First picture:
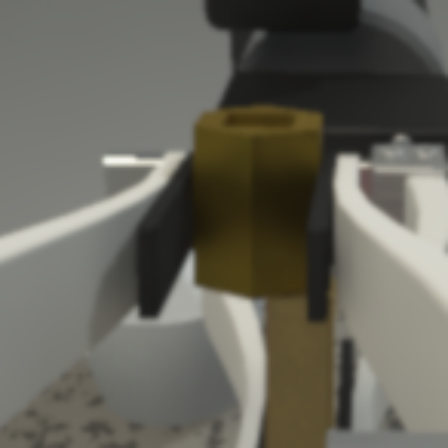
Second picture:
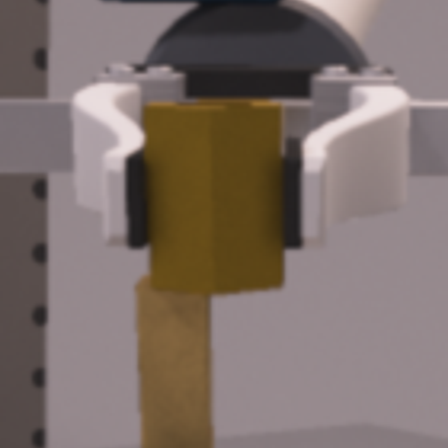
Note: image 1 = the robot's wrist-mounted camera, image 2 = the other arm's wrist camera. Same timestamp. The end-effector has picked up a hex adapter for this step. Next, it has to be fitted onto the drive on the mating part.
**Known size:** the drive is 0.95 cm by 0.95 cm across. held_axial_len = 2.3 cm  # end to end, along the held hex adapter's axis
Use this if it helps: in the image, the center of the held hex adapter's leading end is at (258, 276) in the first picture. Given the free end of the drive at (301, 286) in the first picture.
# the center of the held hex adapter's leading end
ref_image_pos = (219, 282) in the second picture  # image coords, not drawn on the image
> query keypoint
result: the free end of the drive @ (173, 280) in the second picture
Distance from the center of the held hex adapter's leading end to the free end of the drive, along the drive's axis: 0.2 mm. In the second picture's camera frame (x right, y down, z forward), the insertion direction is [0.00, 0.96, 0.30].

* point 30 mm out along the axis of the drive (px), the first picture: (302, 77)
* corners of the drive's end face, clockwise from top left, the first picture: (271, 274), (335, 275), (333, 299), (264, 297)
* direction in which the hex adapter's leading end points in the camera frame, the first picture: [-0.02, 0.98, 0.20]
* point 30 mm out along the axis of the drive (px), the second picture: (166, 49)
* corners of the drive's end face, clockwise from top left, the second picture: (142, 274), (210, 274), (205, 286), (134, 286)
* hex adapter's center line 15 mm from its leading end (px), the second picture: (216, 168)
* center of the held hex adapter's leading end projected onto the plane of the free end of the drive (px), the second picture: (219, 284)
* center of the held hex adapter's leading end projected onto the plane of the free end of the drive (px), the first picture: (258, 278)
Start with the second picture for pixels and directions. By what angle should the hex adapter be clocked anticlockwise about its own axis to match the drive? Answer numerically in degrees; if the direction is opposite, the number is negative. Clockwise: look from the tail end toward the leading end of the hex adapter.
0.0
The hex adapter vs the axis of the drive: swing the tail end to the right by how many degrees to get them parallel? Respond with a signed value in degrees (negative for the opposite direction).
0.5
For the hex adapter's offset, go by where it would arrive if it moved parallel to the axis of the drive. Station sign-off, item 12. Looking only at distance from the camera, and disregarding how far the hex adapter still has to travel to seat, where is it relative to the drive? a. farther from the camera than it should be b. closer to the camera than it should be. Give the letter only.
b
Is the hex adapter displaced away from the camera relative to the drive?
No
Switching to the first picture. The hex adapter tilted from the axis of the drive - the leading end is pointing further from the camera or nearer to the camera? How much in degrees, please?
0.1° further
